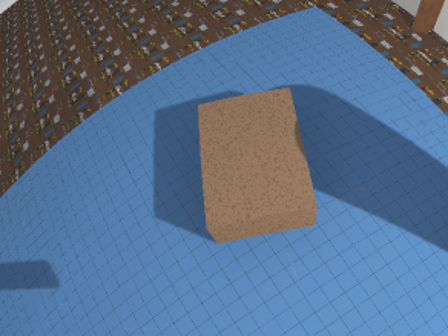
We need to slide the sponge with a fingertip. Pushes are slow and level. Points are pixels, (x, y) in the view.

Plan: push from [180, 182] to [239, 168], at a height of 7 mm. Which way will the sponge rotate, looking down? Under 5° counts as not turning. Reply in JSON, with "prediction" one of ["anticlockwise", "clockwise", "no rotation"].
{"prediction": "no rotation"}
